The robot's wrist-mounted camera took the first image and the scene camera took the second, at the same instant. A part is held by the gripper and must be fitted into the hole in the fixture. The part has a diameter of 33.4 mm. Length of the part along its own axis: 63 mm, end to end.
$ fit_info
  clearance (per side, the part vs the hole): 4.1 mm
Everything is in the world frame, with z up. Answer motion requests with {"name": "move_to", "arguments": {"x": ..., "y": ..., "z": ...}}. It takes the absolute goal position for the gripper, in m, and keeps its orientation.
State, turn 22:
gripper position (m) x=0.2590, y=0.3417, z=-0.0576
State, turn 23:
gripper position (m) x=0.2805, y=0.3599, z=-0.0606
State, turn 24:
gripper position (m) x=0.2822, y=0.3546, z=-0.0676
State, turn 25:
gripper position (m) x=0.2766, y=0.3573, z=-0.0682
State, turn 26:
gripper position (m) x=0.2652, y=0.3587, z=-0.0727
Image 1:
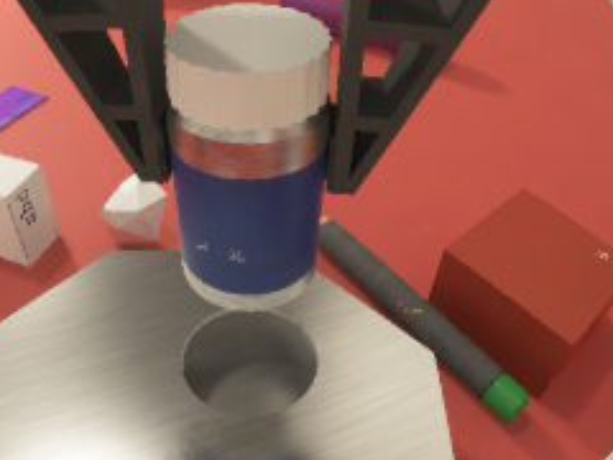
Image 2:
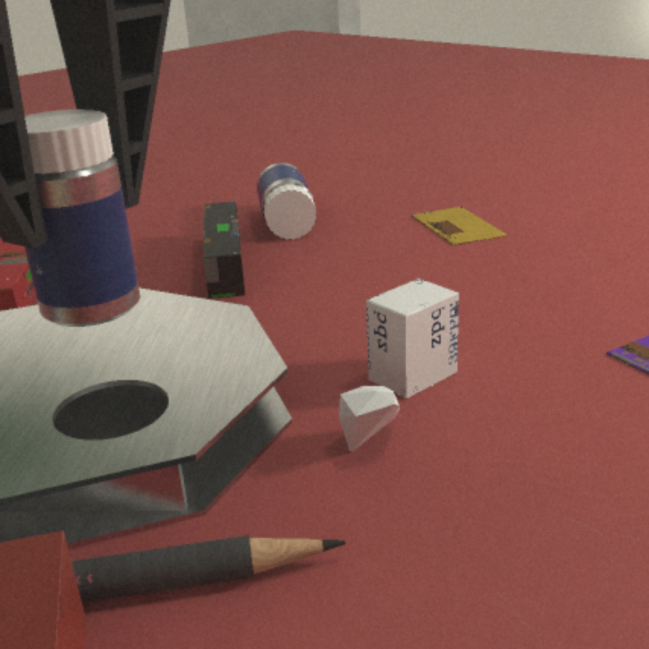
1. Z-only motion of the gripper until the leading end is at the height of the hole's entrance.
{"name": "move_to", "arguments": {"x": 0.2652, "y": 0.3587, "z": -0.1129}}
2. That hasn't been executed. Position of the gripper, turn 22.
x=0.2590, y=0.3417, z=-0.0576
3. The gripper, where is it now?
x=0.2652, y=0.3587, z=-0.0727
